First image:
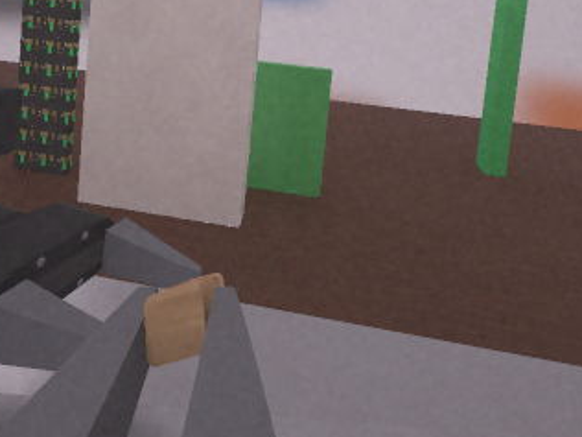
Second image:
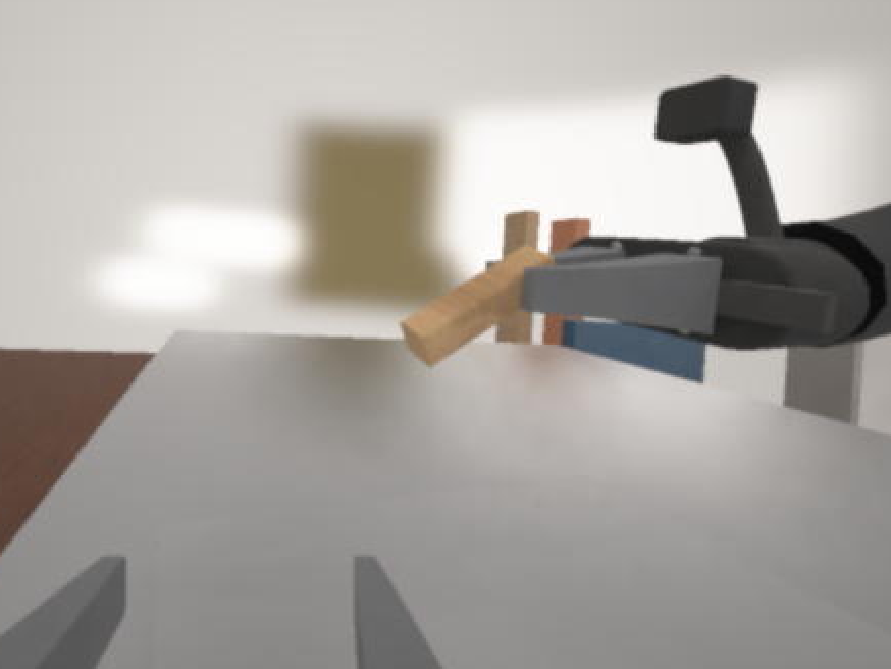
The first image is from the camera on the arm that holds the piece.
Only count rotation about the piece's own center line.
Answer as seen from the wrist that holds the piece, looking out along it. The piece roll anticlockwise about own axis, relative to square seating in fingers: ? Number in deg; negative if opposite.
12
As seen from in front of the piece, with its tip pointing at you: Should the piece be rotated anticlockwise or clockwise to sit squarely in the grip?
anticlockwise
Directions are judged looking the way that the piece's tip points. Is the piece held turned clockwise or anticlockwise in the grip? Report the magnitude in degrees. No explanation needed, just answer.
12 deg anticlockwise
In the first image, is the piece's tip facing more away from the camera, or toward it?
away
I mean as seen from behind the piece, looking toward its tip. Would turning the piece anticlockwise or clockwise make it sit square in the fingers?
clockwise
